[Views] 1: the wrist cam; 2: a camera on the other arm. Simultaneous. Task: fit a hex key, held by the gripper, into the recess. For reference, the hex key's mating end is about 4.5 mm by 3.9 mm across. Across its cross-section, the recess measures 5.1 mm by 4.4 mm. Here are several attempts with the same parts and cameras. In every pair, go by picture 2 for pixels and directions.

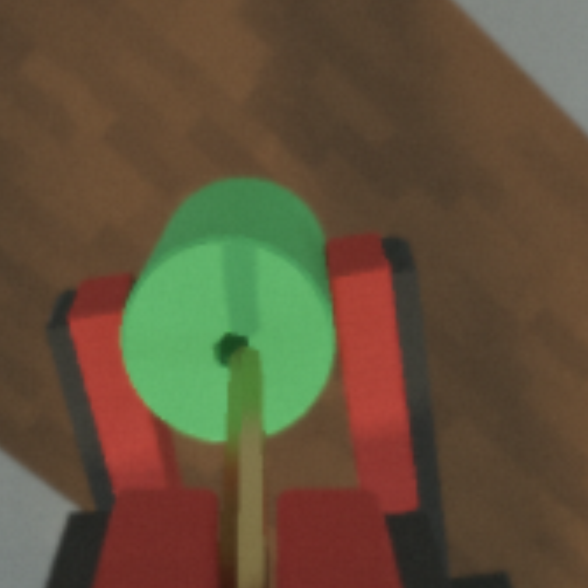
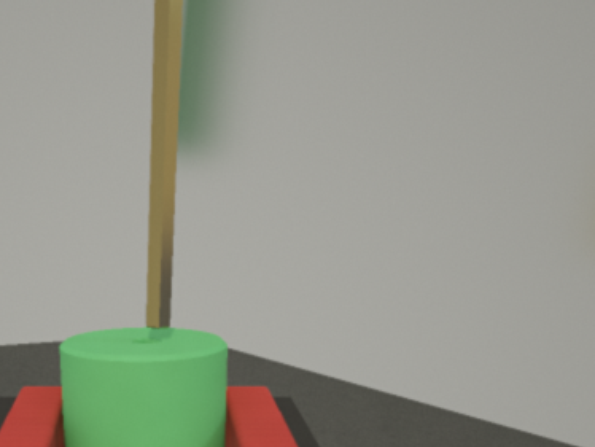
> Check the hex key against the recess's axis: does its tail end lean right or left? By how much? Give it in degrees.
Right, 2°
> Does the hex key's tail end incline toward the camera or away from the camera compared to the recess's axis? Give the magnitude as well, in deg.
Toward, 1°
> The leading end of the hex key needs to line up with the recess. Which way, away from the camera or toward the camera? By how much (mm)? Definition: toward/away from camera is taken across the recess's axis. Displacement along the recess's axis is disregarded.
Away, 0.9 mm
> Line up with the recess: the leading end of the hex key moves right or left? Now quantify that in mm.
Left, 1.8 mm
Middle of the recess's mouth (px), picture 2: (146, 340)

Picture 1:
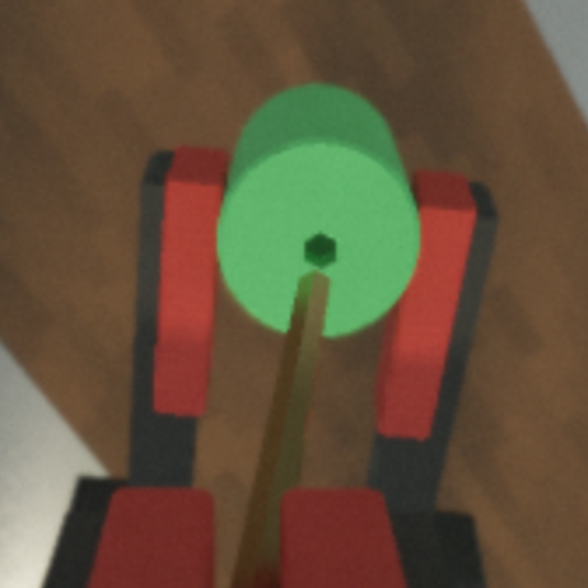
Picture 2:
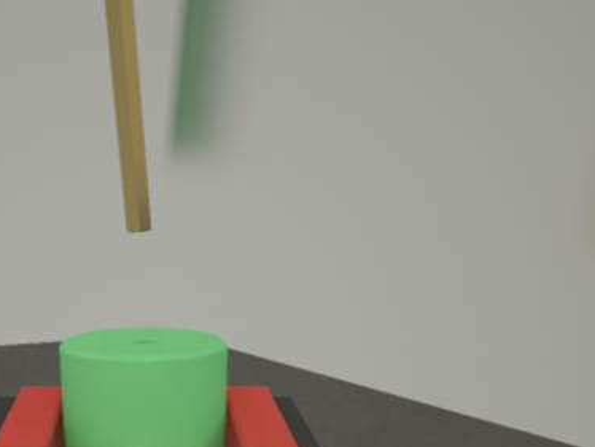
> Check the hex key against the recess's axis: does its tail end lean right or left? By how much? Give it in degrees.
Left, 4°
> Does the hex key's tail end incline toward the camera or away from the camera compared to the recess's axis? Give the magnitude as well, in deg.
Toward, 7°
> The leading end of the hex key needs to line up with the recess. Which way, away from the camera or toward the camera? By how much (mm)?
Toward, 0.4 mm
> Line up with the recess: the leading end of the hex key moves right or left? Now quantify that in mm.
Right, 1.0 mm
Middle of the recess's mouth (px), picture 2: (146, 340)

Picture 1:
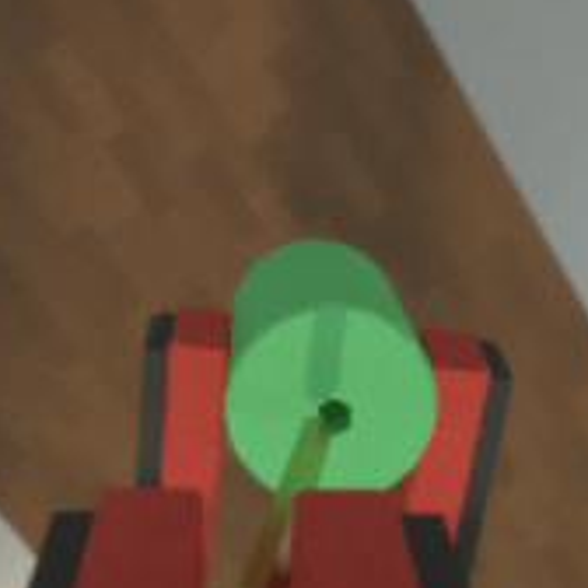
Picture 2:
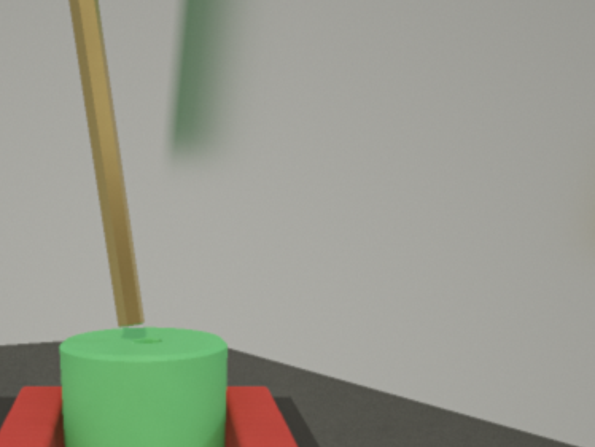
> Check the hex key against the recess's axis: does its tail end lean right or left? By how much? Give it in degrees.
Left, 7°
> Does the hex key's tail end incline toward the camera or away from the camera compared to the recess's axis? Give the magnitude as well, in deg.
Away, 6°
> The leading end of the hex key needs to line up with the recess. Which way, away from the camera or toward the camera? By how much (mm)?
Away, 1.1 mm
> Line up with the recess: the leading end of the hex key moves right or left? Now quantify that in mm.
Right, 2.4 mm
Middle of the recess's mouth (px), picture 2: (146, 340)

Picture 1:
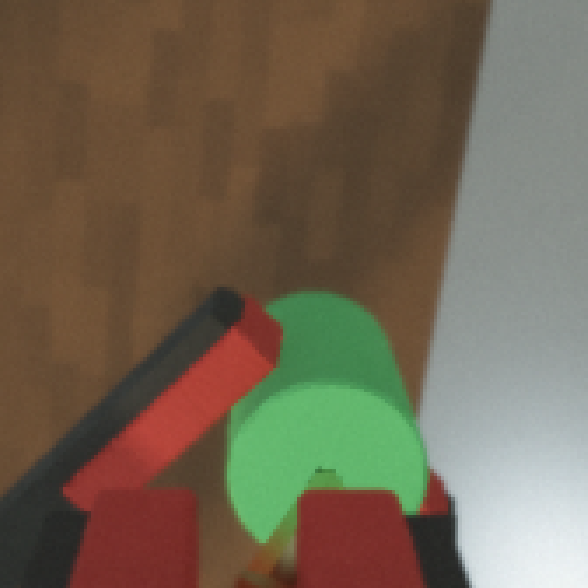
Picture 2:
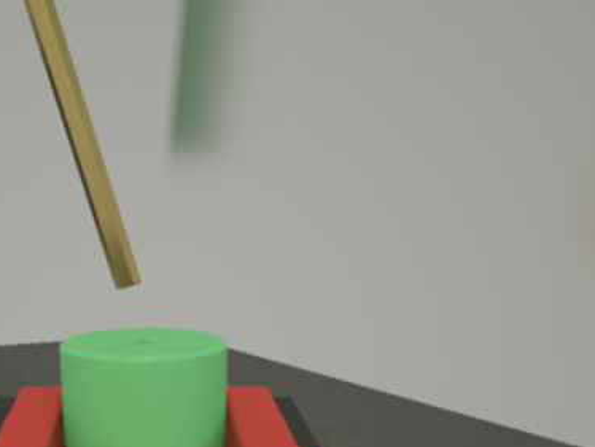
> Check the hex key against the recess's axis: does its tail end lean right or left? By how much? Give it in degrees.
Left, 17°
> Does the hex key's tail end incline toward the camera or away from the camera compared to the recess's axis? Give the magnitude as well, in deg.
Away, 6°
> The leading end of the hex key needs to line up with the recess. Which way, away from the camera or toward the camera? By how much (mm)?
Toward, 2.3 mm
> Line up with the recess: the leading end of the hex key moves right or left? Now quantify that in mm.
Right, 2.7 mm
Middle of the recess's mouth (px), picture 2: (146, 340)
